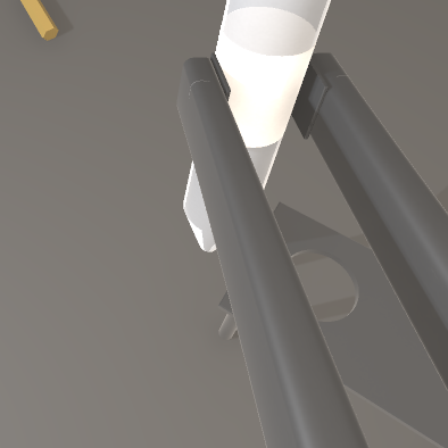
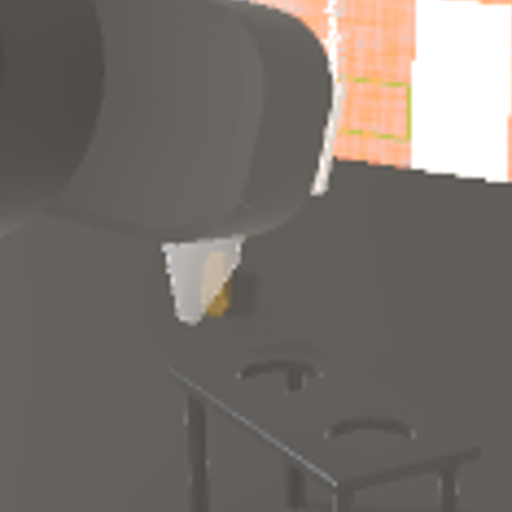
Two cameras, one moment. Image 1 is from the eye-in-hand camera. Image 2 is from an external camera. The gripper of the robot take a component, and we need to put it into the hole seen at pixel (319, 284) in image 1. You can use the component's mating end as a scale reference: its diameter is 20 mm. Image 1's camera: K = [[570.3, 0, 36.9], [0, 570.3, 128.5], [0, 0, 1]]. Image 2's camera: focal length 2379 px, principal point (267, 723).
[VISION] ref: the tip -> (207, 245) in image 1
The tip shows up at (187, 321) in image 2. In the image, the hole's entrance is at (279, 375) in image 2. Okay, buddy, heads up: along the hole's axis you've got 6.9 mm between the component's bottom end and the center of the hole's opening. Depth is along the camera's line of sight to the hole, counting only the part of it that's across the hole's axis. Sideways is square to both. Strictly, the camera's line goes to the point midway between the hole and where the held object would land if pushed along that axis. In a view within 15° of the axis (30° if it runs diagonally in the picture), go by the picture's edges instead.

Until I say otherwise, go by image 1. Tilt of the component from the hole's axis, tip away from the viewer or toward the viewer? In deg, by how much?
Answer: 17 deg toward
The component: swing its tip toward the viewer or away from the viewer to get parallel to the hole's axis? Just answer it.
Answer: Away
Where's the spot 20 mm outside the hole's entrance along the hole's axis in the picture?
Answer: (337, 263)
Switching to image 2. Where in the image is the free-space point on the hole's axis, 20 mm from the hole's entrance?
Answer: (278, 304)
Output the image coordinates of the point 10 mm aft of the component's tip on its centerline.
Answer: (195, 285)
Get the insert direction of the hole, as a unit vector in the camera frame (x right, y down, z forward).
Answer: [0.02, 0.86, 0.51]
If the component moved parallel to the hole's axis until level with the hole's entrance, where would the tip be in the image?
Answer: (188, 344)
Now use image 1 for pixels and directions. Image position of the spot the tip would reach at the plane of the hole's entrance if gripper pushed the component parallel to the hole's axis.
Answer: (205, 252)
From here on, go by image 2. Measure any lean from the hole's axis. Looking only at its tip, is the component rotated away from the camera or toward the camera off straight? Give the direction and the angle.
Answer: Toward the camera, 12°
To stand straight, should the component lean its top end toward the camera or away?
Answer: toward
